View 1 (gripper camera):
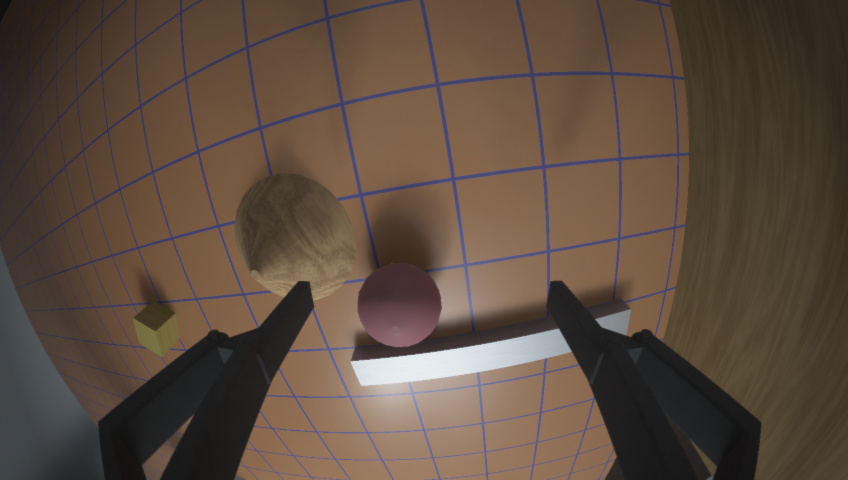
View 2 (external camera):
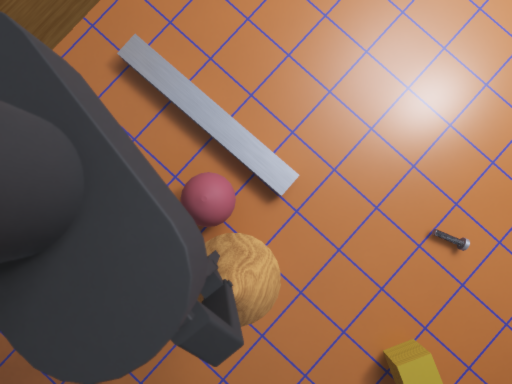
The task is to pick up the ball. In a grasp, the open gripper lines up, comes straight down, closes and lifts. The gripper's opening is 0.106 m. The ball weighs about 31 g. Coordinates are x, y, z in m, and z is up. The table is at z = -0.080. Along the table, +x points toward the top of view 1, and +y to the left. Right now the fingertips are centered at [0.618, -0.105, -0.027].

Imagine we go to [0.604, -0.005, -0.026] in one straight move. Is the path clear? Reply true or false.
true
